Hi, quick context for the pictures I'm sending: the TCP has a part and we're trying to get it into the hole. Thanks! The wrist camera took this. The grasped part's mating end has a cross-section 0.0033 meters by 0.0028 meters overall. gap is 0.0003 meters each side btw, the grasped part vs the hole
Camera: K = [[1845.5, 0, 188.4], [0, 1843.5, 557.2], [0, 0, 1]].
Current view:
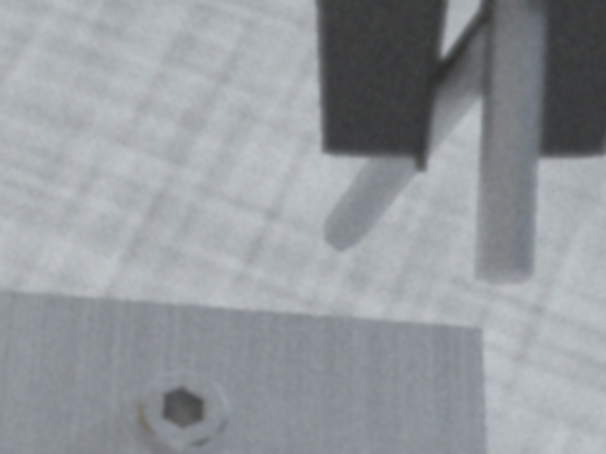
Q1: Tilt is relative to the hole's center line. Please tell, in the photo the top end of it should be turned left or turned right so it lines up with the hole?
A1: left
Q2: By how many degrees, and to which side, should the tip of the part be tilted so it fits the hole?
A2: 8° to the right
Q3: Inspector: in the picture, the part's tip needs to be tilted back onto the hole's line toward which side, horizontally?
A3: Right
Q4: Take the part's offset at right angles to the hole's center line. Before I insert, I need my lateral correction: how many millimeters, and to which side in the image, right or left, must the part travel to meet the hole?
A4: 10.4 mm, left
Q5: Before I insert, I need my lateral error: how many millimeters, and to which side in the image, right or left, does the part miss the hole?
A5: 10.4 mm, right
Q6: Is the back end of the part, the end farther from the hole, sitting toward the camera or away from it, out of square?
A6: Toward the camera
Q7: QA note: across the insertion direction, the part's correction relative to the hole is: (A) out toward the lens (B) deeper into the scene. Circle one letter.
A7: A
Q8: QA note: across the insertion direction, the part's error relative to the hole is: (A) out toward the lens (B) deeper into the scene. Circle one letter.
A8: B
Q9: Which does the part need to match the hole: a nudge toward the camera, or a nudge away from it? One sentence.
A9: It needs a nudge toward the camera.
